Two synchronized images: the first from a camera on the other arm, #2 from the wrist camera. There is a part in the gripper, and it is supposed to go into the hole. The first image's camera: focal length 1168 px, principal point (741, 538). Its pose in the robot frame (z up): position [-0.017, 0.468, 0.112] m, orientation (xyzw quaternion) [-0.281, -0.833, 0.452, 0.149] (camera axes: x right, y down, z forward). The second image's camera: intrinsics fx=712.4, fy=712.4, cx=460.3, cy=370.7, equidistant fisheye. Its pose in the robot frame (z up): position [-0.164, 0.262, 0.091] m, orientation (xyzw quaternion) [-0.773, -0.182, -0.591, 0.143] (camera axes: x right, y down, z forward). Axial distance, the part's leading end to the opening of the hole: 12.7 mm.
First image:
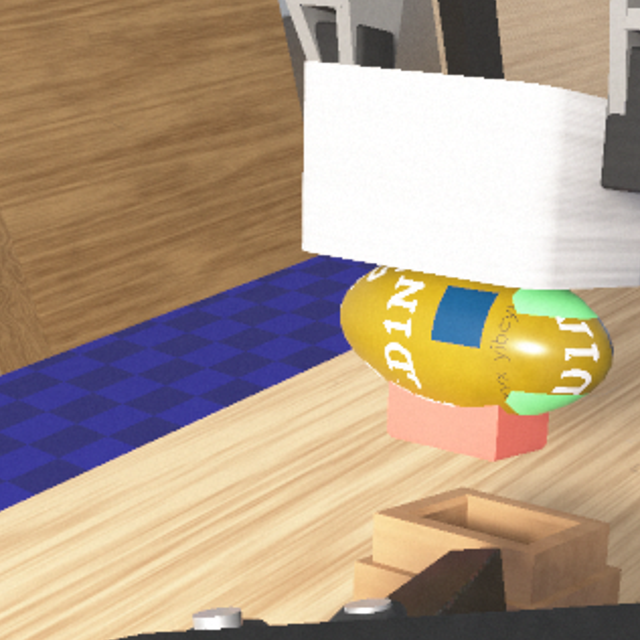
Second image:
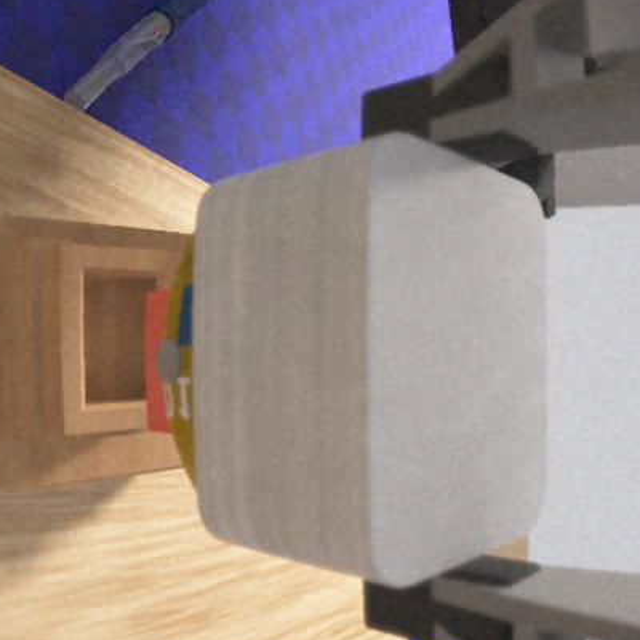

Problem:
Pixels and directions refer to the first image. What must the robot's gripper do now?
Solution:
Move the part 5.2 mm right and 0.6 mm away from the camera. Then guide it straight in.
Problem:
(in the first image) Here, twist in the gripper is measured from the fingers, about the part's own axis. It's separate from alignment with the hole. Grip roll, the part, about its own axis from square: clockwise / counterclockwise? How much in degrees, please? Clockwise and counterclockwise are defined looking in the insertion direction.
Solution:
0°
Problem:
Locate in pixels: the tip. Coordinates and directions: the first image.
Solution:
(467, 443)
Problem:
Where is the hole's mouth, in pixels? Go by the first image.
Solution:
(495, 518)
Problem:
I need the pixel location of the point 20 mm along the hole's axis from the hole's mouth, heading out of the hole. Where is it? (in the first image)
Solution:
(502, 401)
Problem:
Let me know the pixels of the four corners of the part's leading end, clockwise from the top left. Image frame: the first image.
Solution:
(391, 436), (444, 426), (542, 449), (493, 461)
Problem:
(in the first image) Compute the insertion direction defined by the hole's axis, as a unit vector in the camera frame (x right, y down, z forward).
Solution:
[-0.12, 0.95, 0.28]
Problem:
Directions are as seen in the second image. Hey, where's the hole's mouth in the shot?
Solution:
(123, 338)
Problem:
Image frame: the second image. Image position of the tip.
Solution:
(181, 361)
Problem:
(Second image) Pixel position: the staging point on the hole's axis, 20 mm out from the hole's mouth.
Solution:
(189, 334)
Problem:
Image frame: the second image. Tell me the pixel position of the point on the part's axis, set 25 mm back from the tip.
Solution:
(285, 360)
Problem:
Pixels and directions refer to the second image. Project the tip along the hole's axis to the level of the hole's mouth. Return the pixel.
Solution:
(140, 361)
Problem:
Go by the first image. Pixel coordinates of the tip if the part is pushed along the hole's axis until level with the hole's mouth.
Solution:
(463, 517)
